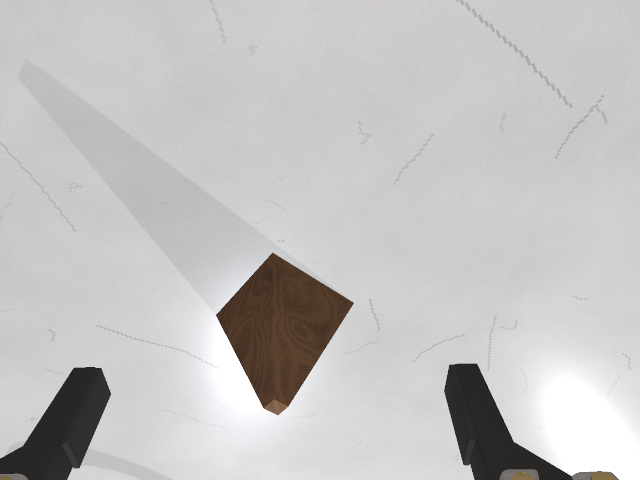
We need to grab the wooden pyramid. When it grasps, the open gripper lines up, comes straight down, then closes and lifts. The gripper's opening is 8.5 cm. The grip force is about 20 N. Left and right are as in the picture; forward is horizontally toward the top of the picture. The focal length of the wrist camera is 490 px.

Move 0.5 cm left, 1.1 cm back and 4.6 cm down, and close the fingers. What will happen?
It slips out as the fingers close.

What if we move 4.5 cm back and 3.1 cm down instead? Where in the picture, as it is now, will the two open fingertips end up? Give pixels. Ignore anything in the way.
(169, 395) and (408, 393)

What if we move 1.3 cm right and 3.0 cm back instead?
(179, 451) and (478, 448)

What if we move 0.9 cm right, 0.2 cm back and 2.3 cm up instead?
(114, 472) and (510, 469)
